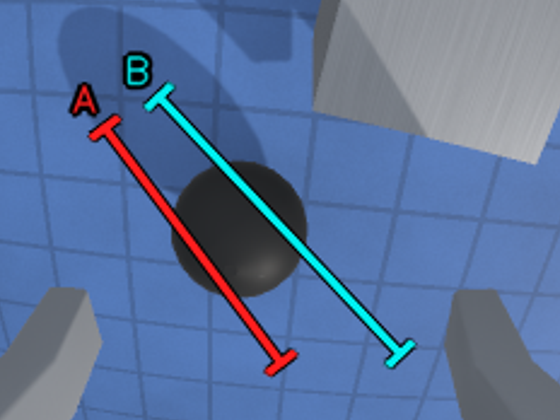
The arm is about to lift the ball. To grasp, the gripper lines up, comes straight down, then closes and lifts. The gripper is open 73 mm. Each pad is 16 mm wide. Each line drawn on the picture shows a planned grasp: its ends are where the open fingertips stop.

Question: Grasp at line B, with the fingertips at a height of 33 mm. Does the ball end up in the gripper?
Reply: No.
